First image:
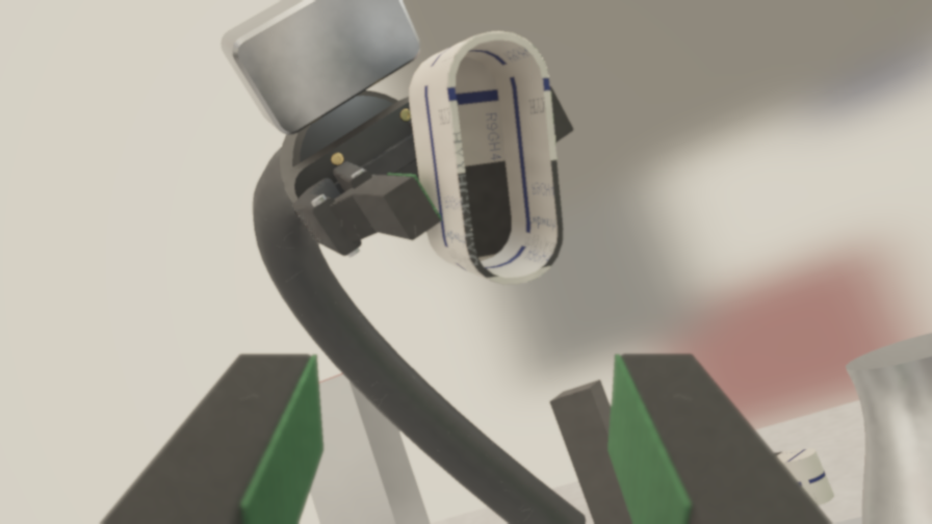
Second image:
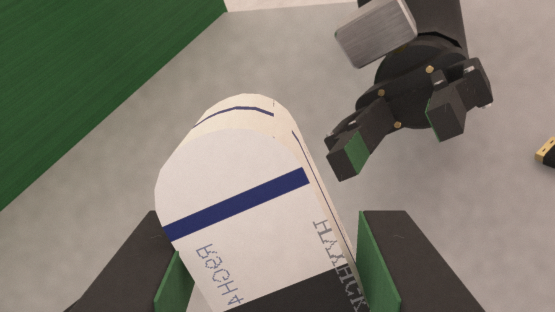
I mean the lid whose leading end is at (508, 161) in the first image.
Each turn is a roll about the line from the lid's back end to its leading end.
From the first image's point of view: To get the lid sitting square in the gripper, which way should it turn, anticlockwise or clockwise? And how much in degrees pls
Anticlockwise, 25°
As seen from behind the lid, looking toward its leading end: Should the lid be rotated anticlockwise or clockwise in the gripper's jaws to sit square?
Clockwise
